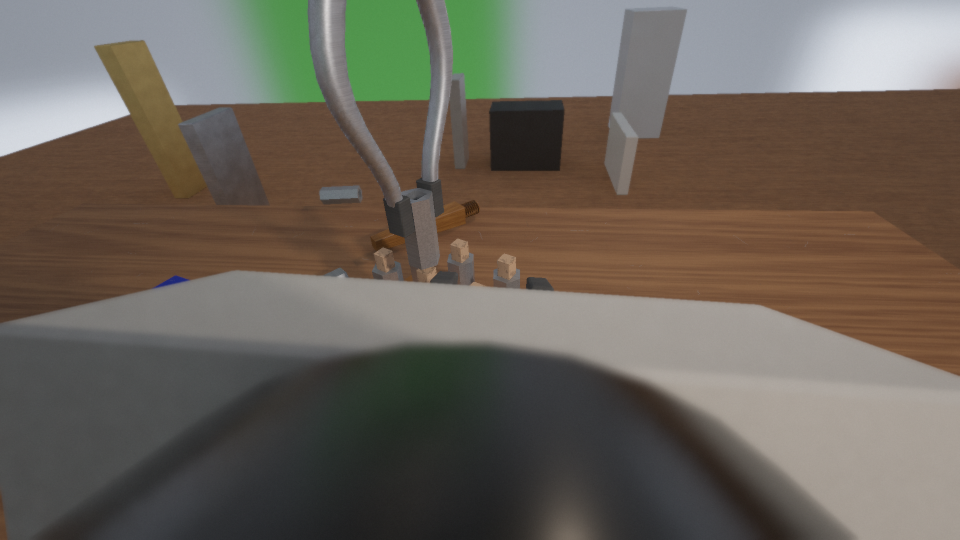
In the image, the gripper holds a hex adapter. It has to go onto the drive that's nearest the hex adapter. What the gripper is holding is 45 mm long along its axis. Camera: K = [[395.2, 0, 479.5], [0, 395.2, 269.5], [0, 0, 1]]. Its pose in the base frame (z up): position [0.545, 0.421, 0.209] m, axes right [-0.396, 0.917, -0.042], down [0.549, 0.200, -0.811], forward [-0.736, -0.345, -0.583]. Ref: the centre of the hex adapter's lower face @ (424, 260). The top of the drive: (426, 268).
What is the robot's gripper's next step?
It's lined up and straight, so guide it straight on.
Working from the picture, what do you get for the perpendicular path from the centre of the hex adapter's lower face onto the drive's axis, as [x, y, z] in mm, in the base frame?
[0.0, 0.0, 0.0]
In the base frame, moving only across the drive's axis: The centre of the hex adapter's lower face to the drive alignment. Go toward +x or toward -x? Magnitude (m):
0.0000 m
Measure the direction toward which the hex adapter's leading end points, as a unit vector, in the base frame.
[0.00, 0.00, -1.00]
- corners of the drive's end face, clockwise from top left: (415, 270), (425, 263), (436, 267), (427, 274)
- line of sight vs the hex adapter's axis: 56°
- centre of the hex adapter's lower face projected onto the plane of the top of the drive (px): (426, 268)
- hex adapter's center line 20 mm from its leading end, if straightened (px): (420, 233)
